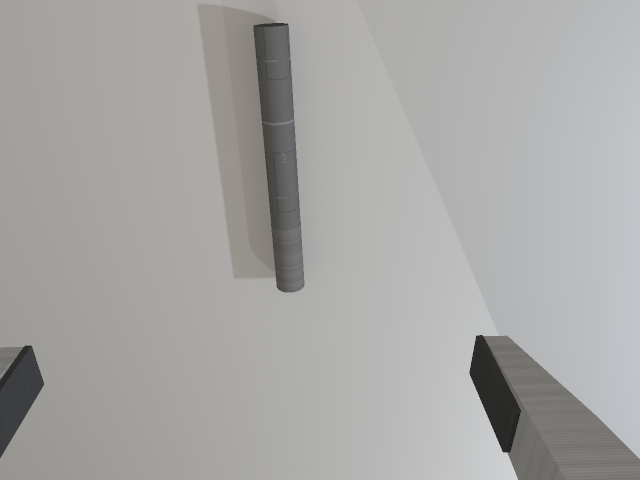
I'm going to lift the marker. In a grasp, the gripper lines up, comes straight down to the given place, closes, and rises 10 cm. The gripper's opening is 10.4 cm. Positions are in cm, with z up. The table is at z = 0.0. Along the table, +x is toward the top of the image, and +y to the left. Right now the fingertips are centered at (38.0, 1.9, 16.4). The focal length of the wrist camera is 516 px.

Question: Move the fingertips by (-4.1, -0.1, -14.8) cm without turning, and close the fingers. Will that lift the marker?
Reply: No.

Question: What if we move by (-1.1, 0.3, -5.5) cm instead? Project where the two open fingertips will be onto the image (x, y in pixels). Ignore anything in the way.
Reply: (110, 280) and (413, 275)

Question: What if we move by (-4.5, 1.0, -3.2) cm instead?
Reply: (85, 402) and (395, 394)

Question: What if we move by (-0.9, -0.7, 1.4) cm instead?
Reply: (53, 438) and (514, 424)

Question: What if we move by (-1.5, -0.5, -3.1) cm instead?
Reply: (114, 331) and (453, 324)

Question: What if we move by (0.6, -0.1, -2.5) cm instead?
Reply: (77, 286) and (450, 279)
